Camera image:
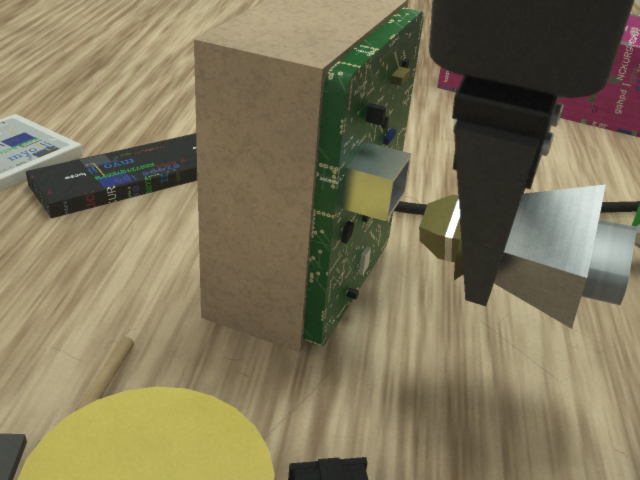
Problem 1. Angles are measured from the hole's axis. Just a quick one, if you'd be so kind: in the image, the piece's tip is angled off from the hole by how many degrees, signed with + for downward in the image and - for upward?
+4°
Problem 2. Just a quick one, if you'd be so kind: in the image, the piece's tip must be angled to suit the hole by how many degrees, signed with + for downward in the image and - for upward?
-4°
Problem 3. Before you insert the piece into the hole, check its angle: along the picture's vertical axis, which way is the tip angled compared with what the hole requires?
Down
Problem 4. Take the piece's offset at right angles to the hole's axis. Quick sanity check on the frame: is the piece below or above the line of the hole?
Below
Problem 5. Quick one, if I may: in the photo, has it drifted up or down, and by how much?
Down, 8 mm
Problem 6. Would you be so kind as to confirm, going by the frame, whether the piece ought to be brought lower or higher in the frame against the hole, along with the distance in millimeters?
Higher, 8 mm
